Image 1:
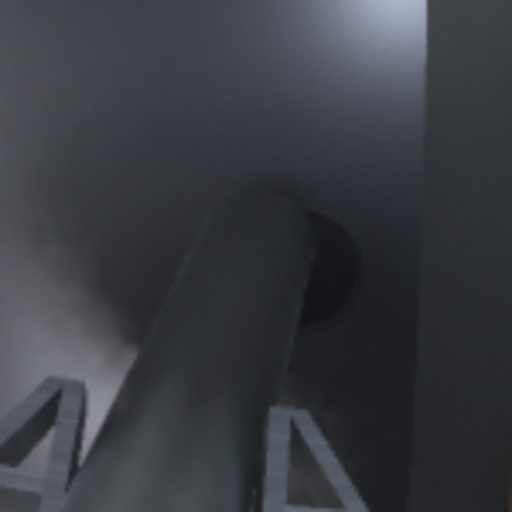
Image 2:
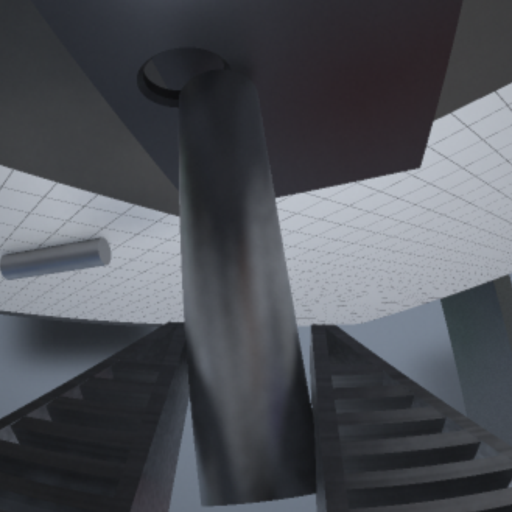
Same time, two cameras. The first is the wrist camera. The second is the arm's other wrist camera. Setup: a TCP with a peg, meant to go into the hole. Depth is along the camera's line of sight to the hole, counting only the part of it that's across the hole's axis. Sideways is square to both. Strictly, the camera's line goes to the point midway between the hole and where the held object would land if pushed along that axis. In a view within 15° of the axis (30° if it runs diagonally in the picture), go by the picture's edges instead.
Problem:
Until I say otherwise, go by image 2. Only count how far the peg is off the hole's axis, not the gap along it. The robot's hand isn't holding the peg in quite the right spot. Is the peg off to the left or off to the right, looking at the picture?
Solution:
It's off to the right.
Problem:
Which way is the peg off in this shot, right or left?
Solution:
It's off to the right.
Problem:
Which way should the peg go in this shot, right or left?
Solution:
It should go left.
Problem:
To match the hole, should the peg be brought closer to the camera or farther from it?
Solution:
Closer
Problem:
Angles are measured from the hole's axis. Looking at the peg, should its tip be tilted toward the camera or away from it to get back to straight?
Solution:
toward
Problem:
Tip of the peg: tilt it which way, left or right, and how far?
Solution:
2° to the left
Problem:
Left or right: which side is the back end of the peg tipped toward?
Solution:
Left
